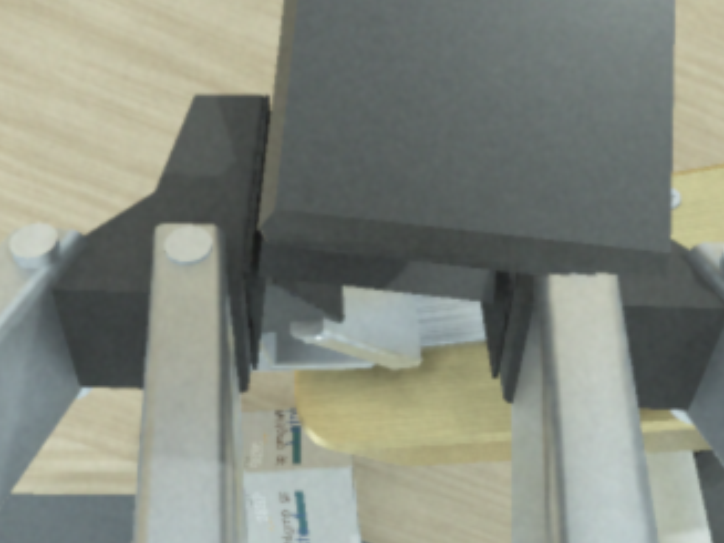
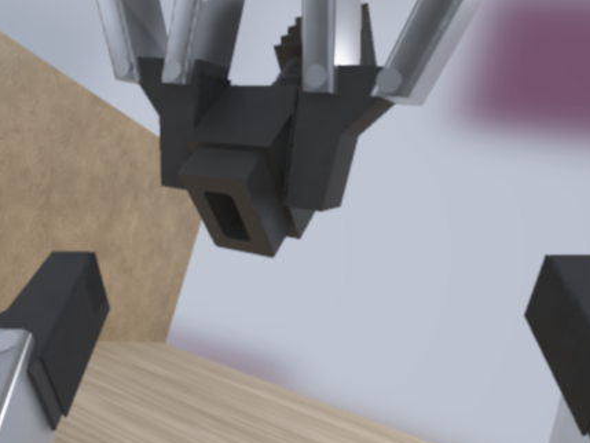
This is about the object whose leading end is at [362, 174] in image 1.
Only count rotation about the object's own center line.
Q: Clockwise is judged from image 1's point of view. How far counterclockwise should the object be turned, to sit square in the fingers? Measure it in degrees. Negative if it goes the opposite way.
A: 5.0

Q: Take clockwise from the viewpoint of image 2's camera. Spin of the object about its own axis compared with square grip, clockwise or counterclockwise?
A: counterclockwise

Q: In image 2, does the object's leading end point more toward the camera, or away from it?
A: toward
